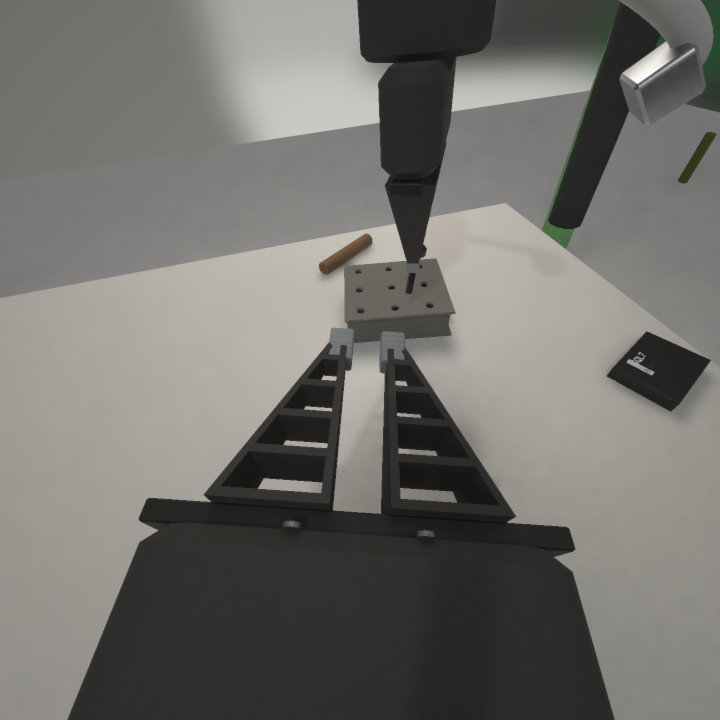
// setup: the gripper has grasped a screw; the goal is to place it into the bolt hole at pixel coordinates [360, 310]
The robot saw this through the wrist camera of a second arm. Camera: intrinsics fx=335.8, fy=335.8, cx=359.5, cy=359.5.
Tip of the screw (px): [408, 292]
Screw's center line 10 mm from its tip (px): [410, 282]
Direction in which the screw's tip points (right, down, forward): [-0.05, 0.65, 0.76]
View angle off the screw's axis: 53°
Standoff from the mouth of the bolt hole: 1.81 cm
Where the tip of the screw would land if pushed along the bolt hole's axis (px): [407, 308]
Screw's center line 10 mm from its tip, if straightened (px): [409, 282]

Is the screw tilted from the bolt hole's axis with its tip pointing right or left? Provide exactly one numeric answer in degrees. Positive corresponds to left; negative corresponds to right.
+7

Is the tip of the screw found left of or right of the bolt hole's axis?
Right

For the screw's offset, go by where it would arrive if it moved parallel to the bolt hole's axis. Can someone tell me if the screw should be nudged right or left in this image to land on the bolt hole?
It should be nudged left.
